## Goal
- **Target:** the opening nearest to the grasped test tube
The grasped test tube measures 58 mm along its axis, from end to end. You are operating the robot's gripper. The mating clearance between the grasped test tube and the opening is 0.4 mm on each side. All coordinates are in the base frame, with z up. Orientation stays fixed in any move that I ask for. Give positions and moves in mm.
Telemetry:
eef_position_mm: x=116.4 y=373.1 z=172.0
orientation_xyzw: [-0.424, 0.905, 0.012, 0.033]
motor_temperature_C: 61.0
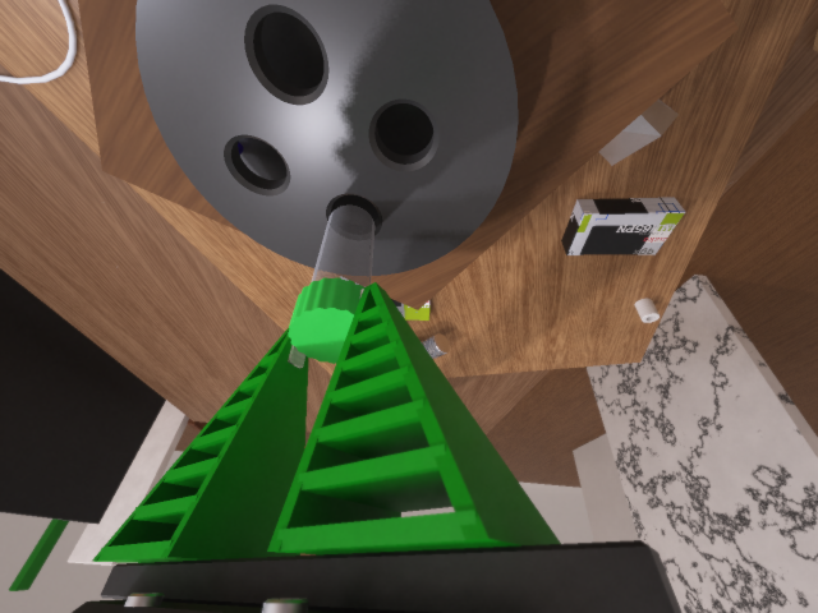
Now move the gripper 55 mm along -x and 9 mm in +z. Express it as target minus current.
x=-55.0 y=0.0 z=9.0
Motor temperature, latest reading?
61.0 C
